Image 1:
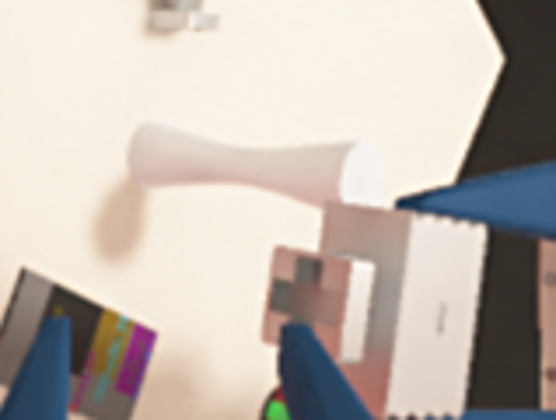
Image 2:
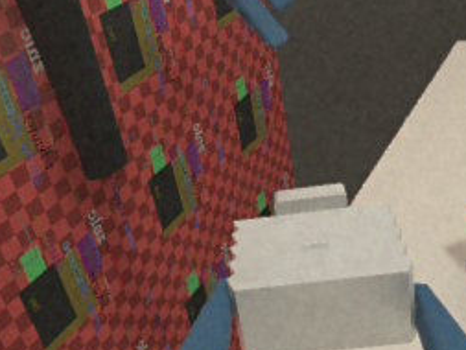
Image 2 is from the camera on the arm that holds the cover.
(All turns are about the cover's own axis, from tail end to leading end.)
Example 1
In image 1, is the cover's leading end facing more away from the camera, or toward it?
Toward

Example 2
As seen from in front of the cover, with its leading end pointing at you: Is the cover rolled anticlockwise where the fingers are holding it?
No
